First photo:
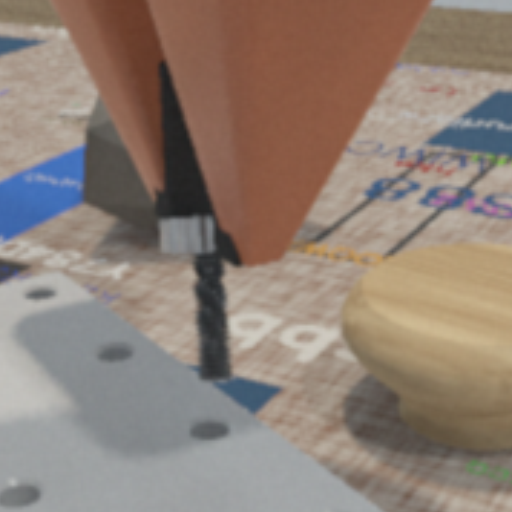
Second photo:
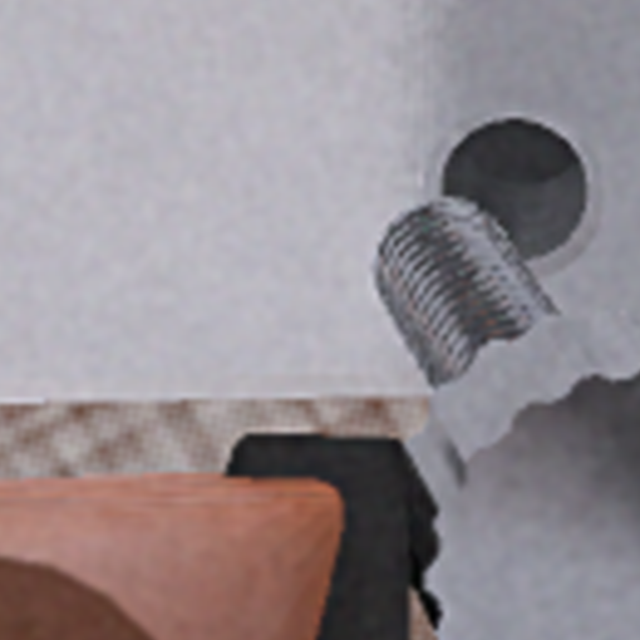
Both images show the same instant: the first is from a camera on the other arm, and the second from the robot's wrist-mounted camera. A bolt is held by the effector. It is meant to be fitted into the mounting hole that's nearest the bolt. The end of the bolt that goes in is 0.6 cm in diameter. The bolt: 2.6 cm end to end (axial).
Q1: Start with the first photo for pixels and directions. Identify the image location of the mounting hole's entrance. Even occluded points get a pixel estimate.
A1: (209, 427)

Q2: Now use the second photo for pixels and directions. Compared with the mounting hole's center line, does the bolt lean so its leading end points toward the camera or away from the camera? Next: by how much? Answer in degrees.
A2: Toward, 5°

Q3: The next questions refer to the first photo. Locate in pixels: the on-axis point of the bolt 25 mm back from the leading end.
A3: (205, 222)

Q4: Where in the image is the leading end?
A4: (216, 379)

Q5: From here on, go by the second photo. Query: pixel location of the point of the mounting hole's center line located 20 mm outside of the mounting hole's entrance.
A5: (493, 327)

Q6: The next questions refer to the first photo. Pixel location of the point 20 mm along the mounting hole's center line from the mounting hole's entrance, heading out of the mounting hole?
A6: (205, 319)

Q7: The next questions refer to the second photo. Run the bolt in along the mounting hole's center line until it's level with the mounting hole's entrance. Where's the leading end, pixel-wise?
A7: (451, 194)

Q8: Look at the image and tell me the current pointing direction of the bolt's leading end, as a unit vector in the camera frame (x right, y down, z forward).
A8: [-0.31, -0.31, 0.90]

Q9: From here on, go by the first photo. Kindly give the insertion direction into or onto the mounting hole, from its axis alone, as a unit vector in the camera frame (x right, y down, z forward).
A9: [0.01, 0.84, 0.54]

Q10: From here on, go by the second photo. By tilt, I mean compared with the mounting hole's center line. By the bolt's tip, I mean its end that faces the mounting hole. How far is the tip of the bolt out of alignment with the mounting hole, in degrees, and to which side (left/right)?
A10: 19 degrees, left

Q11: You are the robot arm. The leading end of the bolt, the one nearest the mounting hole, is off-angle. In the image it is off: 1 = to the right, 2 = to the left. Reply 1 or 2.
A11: 2

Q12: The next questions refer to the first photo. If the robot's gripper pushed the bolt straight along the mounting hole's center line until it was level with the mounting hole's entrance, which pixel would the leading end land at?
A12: (218, 434)

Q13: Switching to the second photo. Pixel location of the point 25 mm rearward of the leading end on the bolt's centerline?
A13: (614, 539)

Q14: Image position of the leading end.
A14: (437, 259)

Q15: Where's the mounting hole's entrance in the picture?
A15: (513, 195)

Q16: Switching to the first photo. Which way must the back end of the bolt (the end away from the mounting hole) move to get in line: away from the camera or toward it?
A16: Toward it

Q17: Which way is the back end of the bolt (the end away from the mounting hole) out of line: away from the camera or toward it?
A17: Away from the camera
